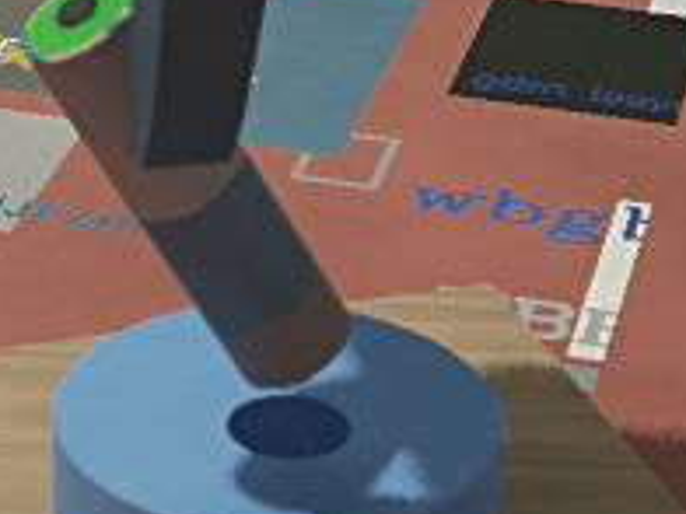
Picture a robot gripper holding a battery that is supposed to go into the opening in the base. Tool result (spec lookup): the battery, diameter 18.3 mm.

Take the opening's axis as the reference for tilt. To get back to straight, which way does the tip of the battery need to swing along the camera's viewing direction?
Toward the camera
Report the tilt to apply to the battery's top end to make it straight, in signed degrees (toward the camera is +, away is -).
-12°
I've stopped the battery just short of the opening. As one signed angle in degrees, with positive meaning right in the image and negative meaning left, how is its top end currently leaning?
-29°
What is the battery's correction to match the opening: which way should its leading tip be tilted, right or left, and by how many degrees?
Left, 29 degrees
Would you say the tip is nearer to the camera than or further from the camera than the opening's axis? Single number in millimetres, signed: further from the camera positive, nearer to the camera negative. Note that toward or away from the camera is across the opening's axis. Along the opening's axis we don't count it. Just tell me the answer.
-0.8
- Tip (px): (296, 346)
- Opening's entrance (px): (288, 426)
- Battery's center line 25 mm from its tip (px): (218, 225)
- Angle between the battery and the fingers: 31°
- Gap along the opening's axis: 14.2 mm
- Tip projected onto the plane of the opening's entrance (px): (292, 429)
